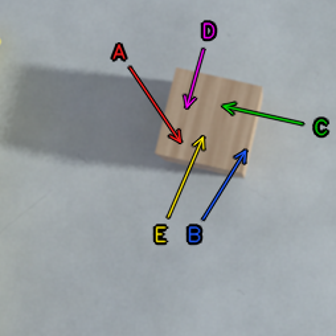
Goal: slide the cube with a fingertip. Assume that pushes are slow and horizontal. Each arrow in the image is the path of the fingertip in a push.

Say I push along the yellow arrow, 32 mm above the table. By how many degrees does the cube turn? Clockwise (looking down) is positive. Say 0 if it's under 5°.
0
